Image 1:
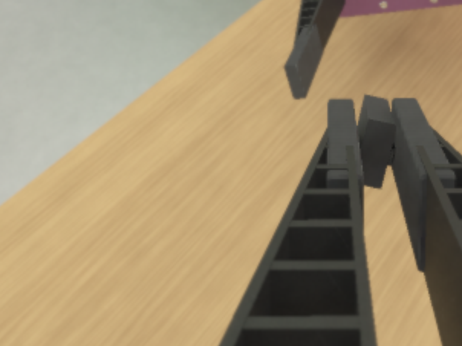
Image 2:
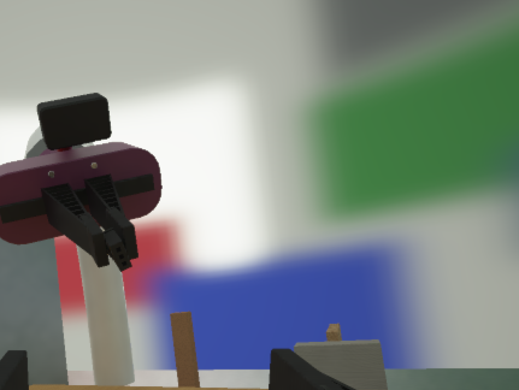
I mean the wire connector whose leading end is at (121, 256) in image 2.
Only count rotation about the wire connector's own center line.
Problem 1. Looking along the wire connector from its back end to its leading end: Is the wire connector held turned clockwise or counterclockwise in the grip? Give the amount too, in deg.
Clockwise, 13 deg
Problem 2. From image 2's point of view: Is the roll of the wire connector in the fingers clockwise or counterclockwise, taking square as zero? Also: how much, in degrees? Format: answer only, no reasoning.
Counterclockwise, 13 deg
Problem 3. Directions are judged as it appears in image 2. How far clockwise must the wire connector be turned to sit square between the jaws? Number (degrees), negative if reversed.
13
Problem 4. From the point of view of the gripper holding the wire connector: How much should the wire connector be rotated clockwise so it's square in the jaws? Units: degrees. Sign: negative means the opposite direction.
-13
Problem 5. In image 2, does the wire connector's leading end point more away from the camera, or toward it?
Toward
